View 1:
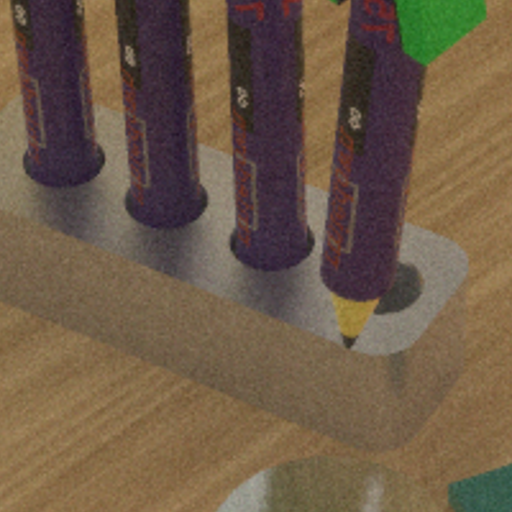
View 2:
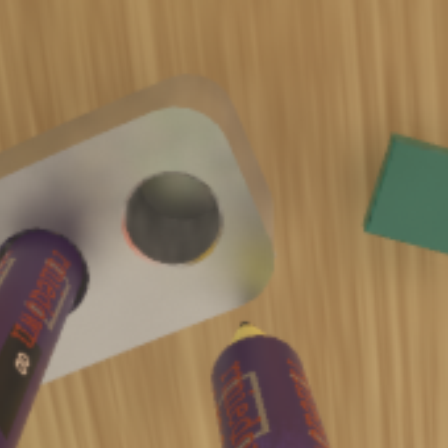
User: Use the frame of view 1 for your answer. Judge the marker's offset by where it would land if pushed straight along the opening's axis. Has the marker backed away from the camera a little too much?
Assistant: No
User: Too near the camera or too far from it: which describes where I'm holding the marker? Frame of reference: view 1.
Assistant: Too near the camera.
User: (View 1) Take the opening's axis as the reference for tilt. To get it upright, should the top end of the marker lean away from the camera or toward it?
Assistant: away
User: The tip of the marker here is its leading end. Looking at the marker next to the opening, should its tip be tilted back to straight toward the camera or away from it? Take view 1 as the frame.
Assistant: Its tip should be tilted back toward the camera.
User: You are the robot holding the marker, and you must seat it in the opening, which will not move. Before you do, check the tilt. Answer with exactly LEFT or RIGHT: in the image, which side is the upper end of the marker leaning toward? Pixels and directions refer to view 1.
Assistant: RIGHT
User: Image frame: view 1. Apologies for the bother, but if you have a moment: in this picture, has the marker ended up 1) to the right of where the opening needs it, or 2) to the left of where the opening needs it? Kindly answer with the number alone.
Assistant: 2
